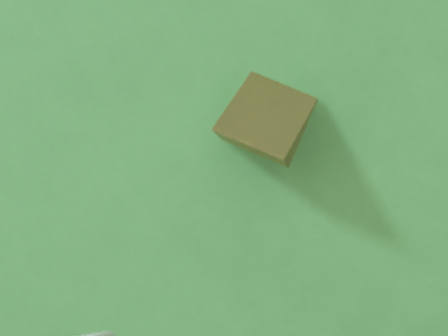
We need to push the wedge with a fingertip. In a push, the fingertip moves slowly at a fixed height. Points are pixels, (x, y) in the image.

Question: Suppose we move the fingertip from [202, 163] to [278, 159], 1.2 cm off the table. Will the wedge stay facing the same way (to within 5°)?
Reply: No.

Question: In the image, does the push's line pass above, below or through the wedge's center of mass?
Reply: Below it

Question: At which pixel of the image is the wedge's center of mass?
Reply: [263, 125]

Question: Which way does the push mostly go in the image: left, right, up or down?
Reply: right
